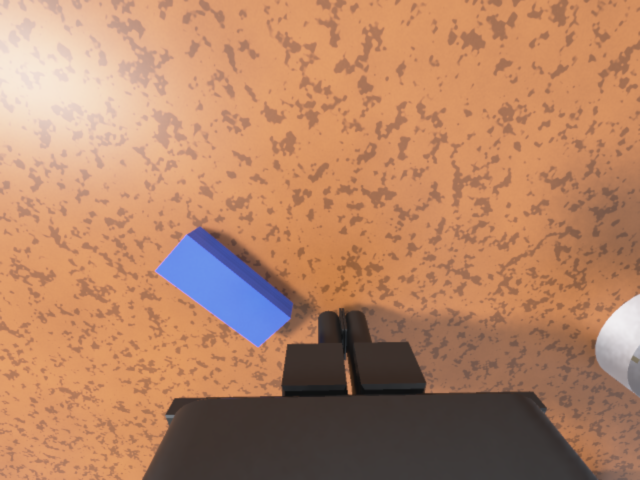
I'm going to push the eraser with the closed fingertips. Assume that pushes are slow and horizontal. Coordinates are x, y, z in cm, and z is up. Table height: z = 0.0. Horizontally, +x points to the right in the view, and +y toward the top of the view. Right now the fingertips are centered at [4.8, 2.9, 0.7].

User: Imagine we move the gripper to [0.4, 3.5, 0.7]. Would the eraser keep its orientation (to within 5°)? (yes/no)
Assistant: no

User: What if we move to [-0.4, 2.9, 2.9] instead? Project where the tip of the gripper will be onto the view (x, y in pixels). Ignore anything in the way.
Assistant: [210, 357]

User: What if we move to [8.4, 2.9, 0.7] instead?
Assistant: [416, 322]

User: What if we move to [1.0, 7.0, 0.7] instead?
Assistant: [251, 240]
